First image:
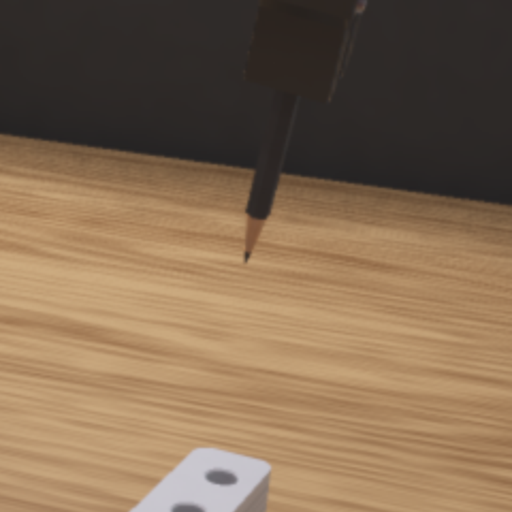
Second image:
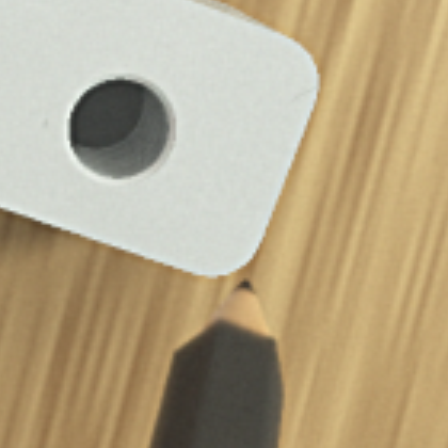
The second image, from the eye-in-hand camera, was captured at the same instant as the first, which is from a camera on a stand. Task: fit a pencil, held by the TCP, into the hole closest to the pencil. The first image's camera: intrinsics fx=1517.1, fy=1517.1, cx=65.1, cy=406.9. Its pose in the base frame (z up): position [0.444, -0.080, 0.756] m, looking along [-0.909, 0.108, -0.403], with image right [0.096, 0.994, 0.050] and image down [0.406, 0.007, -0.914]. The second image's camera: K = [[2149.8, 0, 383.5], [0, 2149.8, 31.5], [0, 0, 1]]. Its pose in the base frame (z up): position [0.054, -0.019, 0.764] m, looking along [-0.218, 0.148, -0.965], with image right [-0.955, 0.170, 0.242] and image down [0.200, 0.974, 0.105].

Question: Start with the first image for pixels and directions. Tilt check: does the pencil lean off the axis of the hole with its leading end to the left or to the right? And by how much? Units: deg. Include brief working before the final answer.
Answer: Leading end at x=245, y=262
50 mm back along its center line: x=284, y=106
If it were straight, that would be at x=263, y=89
The difference has a component of 22.6 px to the right
At about 3.71 px/mm, that's 22.6 / 3.71 = 6.1 mm
Its rear end leans asin(6.1 / 50) = 7° that way, so its leading end points to the left
Answer: 7 deg left

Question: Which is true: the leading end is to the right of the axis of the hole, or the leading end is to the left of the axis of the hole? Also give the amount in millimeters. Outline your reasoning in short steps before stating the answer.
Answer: Leading end at x=245, y=262, hole at x=221, y=476
Gap along the axis ≈ 69.0 mm
Pushed straight in, it lands at x=223, y=476
Its miss has a component of 1.5 px to the right
Scale that way ≈ 3.28 px/mm
Offset = 1.5 / 3.28 = 0.5 mm
Answer: 0.5 mm right

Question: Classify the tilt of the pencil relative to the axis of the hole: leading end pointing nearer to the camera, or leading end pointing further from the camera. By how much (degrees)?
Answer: 13 deg further
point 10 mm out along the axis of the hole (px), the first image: x=224, y=447
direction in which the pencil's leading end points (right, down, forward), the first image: [-0.14, 0.78, 0.61]
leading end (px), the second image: x=245, y=285
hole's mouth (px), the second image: x=119, y=129
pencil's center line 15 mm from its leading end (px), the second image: x=230, y=364
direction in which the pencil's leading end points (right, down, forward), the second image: [0.00, -0.21, 0.98]
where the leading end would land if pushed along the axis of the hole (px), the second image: x=121, y=134
